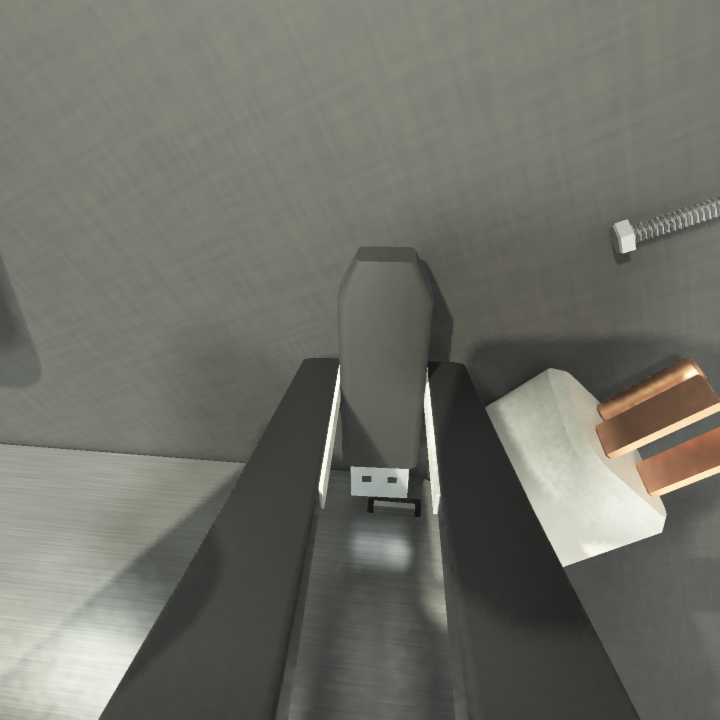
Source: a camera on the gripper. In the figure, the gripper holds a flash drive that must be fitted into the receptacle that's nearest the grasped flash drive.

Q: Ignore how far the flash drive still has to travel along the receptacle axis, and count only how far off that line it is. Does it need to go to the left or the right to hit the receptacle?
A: right
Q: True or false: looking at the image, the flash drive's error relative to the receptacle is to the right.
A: False
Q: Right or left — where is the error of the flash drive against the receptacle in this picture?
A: Left
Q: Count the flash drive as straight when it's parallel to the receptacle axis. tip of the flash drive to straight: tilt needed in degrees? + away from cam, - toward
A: +3°
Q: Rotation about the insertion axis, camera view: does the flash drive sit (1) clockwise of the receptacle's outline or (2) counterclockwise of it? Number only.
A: 2
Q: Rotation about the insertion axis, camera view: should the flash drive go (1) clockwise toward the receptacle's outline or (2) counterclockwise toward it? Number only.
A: 1
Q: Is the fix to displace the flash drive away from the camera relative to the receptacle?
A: Yes
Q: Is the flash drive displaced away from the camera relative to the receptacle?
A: No
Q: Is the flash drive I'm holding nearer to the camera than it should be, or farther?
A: It's nearer than it should be.
